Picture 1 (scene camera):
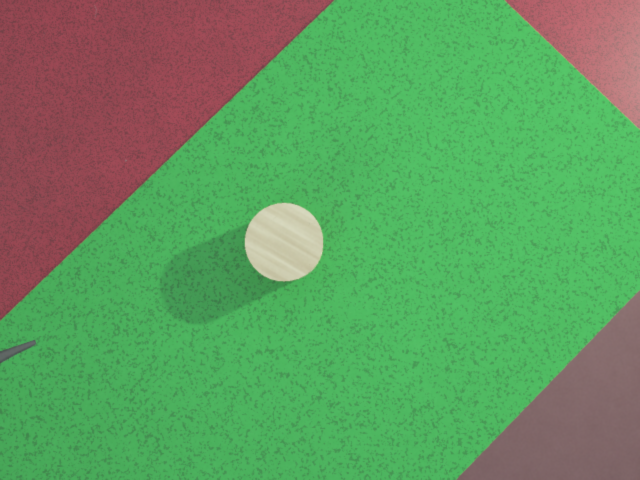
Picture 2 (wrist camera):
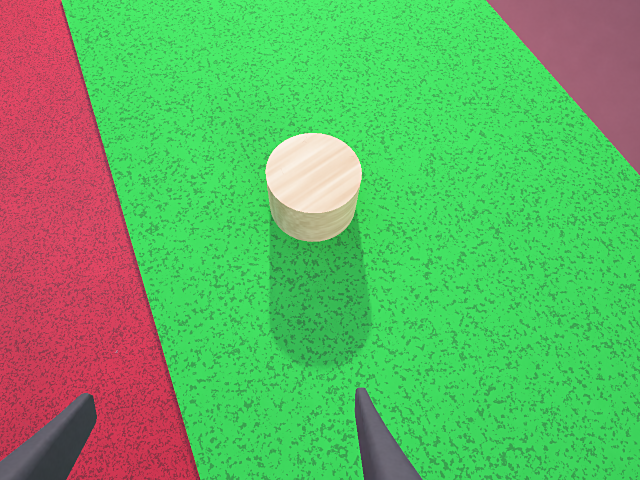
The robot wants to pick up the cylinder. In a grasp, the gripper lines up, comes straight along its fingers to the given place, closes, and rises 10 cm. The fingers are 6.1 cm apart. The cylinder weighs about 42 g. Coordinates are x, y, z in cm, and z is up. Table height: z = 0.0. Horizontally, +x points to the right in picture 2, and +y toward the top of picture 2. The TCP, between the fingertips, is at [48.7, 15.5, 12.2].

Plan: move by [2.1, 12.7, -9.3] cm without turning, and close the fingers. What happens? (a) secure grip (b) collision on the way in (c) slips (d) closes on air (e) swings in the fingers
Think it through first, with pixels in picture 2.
Open fingertips: [257, 176] and [369, 176]
Their height above the table: 2.9 cm
Way in: clear.
The fingers overlap it by 1.0 cm from their tips.
Width at the pads: 5.1 cm
Once gripped, the pads press on it head-on.
Weight: about 42 g
Center of mass: [313, 188]
The pads can hold that.
Answer: a

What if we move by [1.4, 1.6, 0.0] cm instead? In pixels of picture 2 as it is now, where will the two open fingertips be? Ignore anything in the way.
[166, 337] and [407, 333]

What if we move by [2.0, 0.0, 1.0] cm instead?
[168, 401] and [448, 395]

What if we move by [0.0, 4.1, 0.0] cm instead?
[127, 248] and [350, 246]

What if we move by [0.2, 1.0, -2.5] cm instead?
[145, 379] and [352, 375]

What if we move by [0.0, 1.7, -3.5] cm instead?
[152, 360] and [342, 356]

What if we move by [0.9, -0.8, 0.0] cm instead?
[128, 444] and [395, 437]
